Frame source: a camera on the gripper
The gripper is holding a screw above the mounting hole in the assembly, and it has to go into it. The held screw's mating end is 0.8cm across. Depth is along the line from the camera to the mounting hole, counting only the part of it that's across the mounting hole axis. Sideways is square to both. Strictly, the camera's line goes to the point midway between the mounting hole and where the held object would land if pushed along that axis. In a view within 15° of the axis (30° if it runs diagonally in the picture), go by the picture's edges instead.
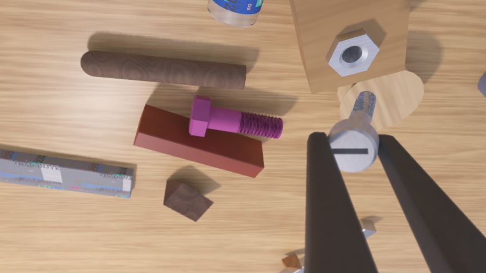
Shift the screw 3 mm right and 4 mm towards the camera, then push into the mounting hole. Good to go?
Not yet. Tilt the screw's rear end 11.1 degrees right and 32.5 degrees away from the camera, pivoting on its tip. Then make that move, and slide it straight in.
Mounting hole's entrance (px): (353, 56)
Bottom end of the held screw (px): (366, 99)
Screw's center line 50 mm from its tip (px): (350, 148)
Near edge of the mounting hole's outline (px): (349, 49)
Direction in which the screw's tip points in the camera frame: [0.44, -0.39, 0.80]

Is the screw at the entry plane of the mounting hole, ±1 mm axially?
No
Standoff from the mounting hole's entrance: 26 mm
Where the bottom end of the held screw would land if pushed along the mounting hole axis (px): (350, 64)
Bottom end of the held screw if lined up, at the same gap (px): (370, 90)
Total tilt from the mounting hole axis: 34.1 degrees
